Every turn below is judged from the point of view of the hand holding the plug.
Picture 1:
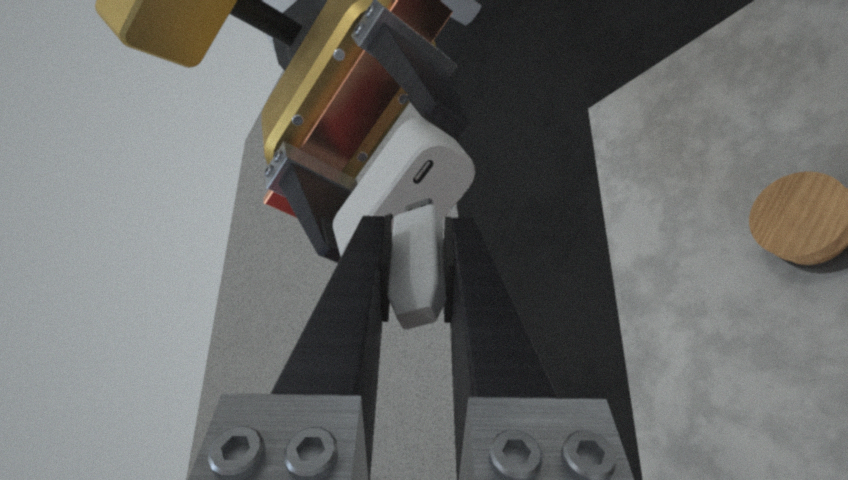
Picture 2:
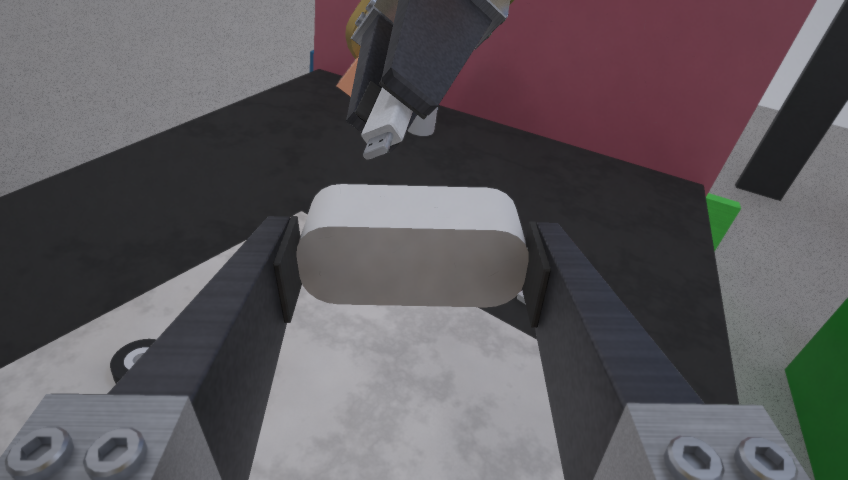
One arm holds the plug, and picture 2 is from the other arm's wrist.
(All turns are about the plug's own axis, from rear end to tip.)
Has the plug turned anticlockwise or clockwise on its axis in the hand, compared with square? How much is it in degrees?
Anticlockwise, 22.0 degrees

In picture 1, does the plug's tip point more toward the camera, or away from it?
Away

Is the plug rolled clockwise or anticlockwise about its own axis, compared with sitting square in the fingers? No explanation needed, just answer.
Anticlockwise
